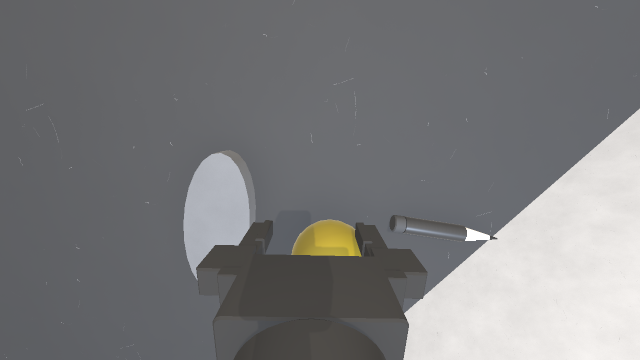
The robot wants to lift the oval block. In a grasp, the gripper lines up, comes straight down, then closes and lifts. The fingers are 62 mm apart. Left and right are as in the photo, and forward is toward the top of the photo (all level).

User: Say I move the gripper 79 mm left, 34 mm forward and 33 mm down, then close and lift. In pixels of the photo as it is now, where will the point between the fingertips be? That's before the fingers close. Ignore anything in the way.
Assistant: [222, 174]

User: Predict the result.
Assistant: It's held firmly, and lifts cleanly.
